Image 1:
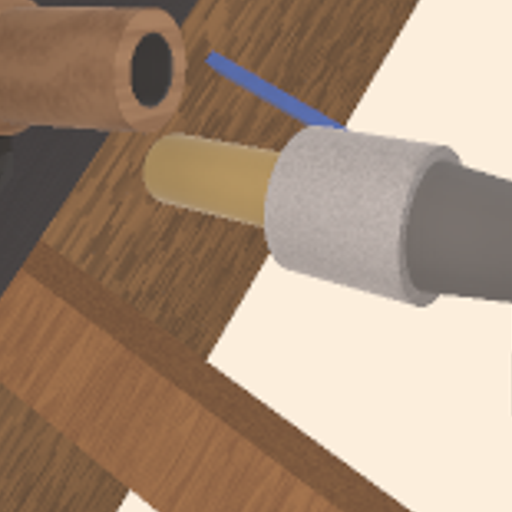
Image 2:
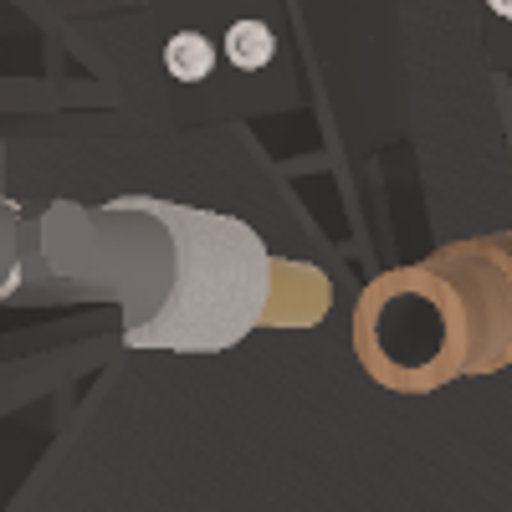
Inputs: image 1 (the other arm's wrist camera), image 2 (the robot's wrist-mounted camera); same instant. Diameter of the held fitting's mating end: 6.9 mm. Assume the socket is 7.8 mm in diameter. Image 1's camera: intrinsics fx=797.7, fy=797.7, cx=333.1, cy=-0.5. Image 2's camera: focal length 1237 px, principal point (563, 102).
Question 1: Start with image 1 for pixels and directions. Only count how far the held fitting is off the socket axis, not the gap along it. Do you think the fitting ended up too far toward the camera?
Yes
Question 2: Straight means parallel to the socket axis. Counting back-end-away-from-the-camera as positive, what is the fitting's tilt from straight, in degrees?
-11 degrees
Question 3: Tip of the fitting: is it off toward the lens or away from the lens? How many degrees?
Away from the lens, 11°
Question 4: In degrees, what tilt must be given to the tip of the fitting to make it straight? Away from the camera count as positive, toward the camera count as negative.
-11°
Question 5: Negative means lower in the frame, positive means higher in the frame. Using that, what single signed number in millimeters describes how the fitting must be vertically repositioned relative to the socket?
+10 mm
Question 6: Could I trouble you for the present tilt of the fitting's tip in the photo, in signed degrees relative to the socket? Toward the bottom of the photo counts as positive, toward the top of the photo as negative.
-4°
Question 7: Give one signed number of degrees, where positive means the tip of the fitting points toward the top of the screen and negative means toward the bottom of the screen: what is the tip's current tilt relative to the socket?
4
